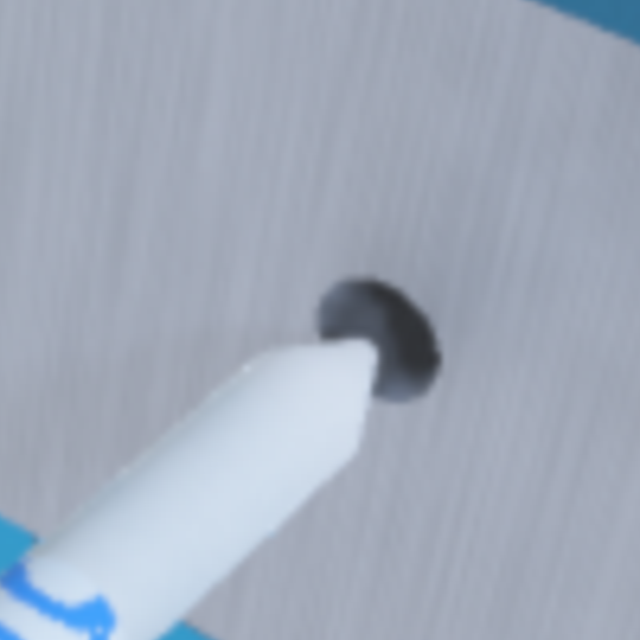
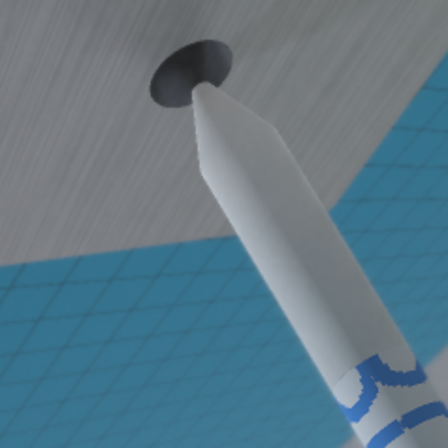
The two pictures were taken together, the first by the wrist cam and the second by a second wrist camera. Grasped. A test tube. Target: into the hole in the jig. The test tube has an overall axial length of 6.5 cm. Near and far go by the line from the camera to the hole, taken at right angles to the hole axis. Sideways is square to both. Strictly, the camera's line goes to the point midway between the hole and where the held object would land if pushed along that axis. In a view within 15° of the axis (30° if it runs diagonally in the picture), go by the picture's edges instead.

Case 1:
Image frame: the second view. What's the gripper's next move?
It's lined up and straight, so push it straight in.
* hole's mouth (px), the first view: (377,340)
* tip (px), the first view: (362,353)
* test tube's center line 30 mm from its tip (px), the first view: (81,606)
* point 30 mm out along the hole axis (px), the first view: (90,589)
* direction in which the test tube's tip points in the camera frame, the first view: [0.63, -0.43, 0.64]
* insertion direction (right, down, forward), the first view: [0.65, -0.44, 0.62]
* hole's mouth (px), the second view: (191,74)
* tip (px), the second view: (201,89)
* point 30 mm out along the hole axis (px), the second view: (359,336)
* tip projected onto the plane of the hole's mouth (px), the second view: (191,74)
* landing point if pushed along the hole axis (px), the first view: (377,340)
